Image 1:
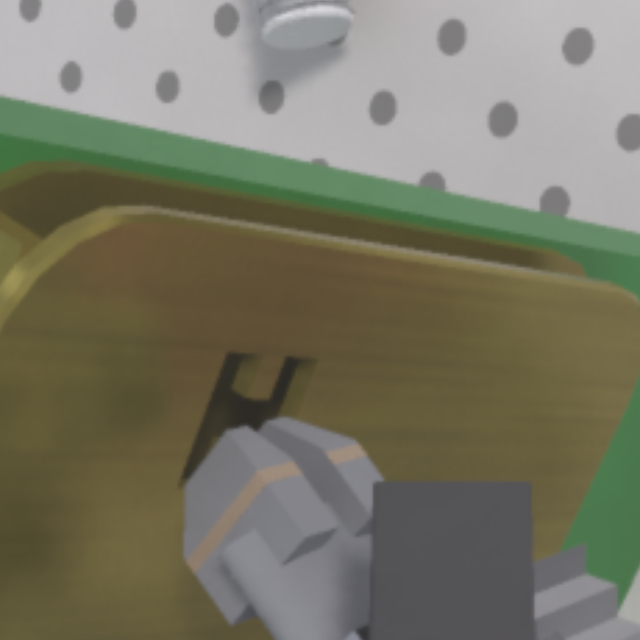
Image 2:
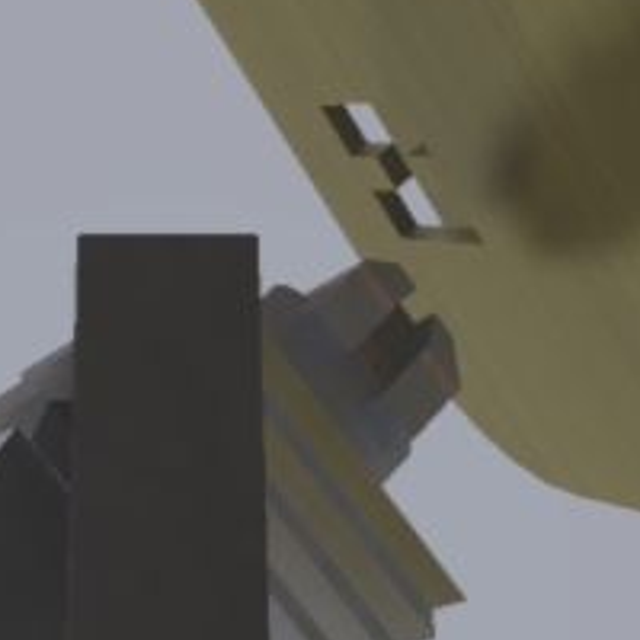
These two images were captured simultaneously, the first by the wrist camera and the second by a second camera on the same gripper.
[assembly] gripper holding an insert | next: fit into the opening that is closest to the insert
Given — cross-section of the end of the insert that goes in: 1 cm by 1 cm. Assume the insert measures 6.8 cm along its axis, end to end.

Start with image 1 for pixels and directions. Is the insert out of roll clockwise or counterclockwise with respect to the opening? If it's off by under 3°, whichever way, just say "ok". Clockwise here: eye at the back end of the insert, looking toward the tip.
Counterclockwise
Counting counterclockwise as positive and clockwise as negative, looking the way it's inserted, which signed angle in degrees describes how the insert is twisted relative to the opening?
11.4°
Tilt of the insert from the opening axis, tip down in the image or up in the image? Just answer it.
Up
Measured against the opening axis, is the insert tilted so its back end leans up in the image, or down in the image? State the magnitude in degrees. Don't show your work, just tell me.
20.1° down
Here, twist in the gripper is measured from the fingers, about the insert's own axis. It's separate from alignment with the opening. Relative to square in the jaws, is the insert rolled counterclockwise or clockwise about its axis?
Clockwise
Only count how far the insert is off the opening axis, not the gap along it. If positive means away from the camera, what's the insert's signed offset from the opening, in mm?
-7 mm
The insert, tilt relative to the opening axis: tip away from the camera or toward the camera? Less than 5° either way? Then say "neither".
Toward
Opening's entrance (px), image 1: (248, 422)
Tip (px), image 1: (235, 450)
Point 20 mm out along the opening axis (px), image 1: (455, 558)
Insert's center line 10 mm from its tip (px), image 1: (318, 567)
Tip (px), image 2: (397, 315)
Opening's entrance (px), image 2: (400, 173)
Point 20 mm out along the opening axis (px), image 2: (163, 369)
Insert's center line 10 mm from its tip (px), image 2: (313, 400)
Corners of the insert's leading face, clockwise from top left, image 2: (342, 294), (399, 263), (453, 337), (394, 365)
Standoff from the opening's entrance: 5 mm
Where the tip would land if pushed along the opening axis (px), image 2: (454, 267)
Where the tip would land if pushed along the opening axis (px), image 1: (183, 416)
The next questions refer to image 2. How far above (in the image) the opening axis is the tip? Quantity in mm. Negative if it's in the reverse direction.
-7
